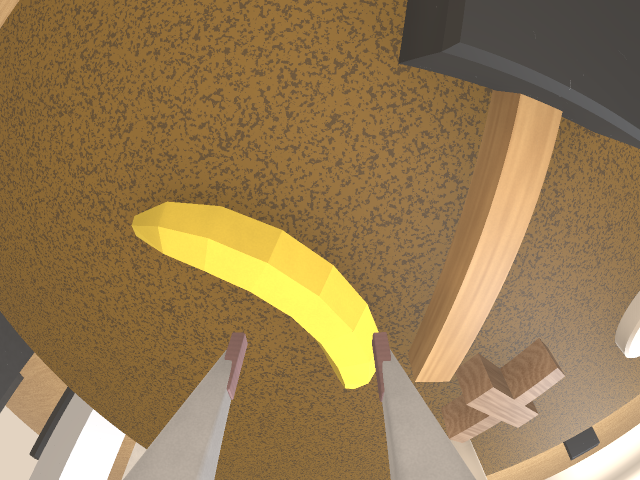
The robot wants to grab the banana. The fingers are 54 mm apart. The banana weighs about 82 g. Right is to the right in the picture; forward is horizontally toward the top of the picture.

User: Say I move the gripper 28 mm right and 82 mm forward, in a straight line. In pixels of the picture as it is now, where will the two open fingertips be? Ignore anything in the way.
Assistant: (305, 141) and (475, 144)

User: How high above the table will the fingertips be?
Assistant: 31 mm

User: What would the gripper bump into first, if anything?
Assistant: Nothing
